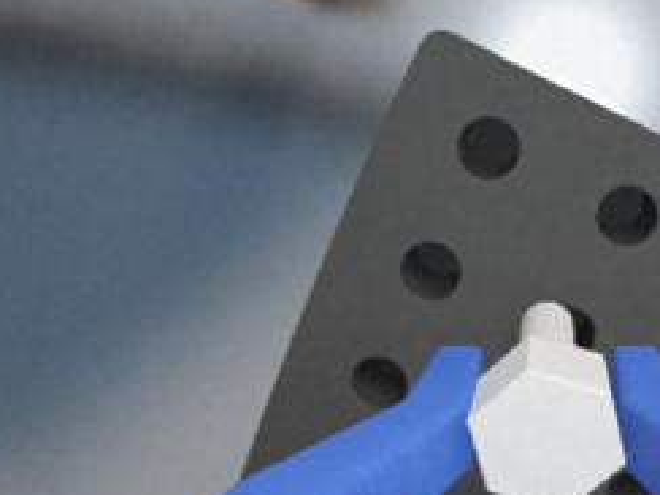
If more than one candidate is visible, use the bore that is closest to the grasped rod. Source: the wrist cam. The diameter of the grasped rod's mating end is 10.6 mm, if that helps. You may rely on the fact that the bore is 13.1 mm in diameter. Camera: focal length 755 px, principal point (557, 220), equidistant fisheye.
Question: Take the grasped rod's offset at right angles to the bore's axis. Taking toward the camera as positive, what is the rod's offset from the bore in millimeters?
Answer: 4.6 mm

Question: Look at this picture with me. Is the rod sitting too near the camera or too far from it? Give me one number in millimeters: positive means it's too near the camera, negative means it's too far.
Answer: +4.6 mm

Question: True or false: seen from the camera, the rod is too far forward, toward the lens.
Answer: True

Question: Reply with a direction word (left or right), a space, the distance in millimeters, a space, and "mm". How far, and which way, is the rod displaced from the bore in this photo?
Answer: left 3.9 mm

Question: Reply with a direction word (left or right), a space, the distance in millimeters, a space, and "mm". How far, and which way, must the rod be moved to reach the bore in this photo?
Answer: right 3.9 mm

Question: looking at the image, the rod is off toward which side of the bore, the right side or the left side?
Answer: the left side
